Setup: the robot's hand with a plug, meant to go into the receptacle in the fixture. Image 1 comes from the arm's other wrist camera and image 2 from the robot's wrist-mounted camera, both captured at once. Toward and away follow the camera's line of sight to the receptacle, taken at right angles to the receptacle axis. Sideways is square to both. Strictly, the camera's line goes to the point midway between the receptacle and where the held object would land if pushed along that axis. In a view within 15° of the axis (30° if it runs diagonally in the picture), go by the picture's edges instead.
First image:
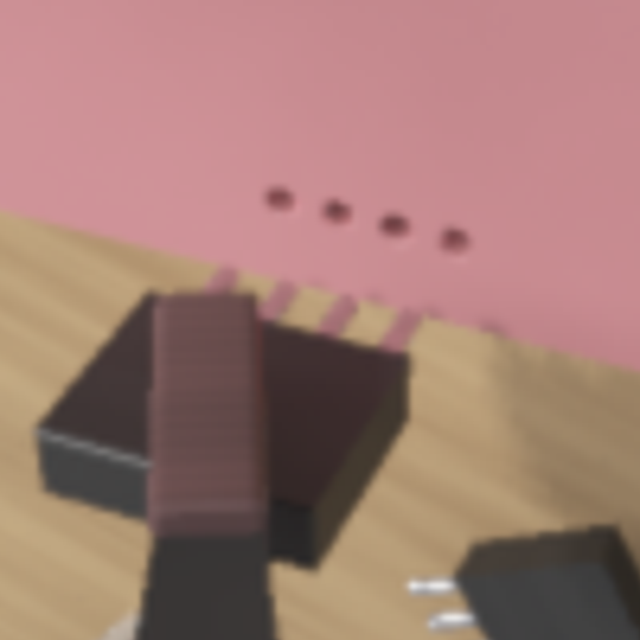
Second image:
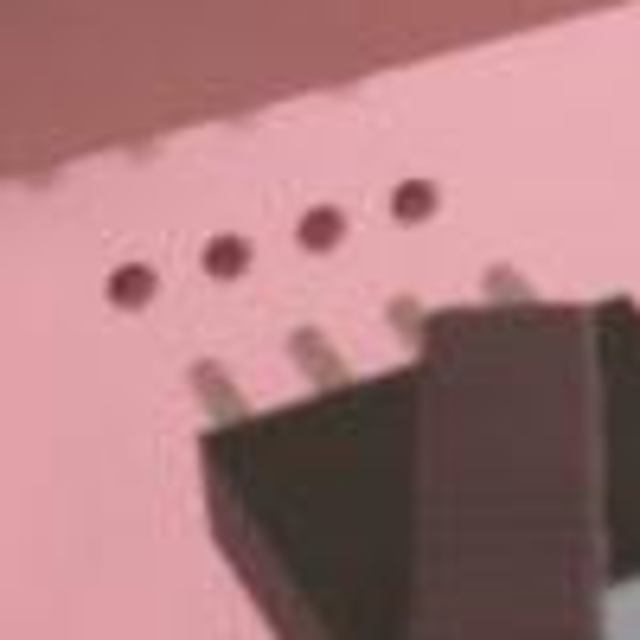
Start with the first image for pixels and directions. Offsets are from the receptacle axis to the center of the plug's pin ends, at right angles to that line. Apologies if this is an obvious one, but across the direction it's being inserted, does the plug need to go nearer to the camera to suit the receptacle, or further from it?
nearer

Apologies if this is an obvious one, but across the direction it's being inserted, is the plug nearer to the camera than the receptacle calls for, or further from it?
further
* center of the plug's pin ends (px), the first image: (317, 296)
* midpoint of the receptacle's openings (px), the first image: (366, 222)
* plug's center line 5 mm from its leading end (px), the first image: (291, 333)
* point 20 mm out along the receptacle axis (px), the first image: (264, 366)
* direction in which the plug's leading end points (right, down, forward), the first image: [0.45, -0.55, 0.71]
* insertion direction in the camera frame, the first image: [0.45, -0.55, 0.71]
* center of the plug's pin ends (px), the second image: (353, 326)
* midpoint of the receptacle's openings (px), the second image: (273, 244)
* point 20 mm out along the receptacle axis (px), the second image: (441, 467)
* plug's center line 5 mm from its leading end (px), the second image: (396, 382)
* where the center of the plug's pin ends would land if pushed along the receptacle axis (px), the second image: (277, 226)
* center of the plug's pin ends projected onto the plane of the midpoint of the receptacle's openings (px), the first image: (363, 231)
